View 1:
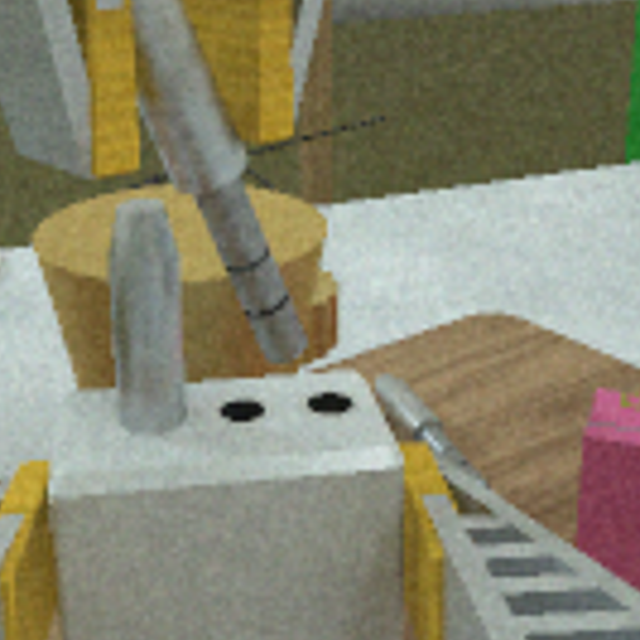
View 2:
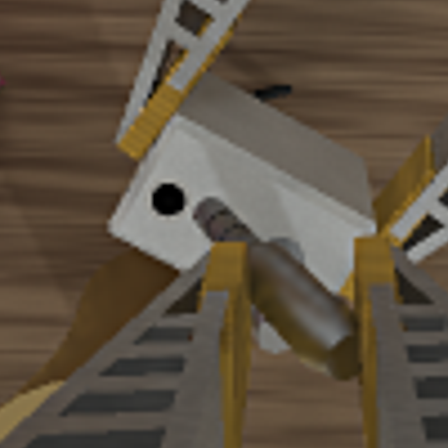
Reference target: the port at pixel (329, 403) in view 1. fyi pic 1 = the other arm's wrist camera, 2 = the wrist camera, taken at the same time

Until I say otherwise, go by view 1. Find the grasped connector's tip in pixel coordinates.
(287, 352)
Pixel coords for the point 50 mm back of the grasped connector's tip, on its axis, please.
(149, 27)
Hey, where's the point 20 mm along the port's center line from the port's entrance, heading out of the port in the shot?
(328, 273)
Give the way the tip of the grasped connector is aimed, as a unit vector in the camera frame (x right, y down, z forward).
[0.33, 0.81, 0.49]
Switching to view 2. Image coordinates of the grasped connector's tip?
(208, 211)
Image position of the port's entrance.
(168, 199)
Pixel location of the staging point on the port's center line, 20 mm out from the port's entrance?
(153, 239)
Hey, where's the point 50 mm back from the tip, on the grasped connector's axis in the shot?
(314, 322)
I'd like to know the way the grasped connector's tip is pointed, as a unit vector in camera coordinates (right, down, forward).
[-0.44, -0.14, 0.89]
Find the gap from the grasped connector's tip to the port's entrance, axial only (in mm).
11.3 mm
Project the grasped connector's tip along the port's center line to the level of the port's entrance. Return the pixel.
(213, 191)
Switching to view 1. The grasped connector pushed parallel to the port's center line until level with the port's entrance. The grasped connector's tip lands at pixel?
(289, 427)
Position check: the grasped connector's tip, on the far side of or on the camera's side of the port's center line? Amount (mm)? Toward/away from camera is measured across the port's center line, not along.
Camera's side, 7.0 mm
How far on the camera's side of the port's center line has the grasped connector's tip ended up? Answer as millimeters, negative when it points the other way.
7.0
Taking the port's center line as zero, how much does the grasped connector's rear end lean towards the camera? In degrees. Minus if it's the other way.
16
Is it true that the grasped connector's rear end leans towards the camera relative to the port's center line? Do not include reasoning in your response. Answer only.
Yes
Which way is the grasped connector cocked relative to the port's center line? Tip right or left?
Right
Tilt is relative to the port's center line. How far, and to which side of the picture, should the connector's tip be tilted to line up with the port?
17° to the left
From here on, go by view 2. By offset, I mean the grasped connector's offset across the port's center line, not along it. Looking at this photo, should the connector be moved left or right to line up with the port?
It should be moved left.
